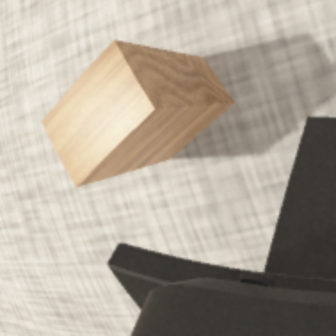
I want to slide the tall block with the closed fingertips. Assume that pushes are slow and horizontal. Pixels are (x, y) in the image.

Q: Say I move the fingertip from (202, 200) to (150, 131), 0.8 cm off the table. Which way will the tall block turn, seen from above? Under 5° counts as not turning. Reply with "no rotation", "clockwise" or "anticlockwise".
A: clockwise

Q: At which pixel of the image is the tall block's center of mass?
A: (146, 112)

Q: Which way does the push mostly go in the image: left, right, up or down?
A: up
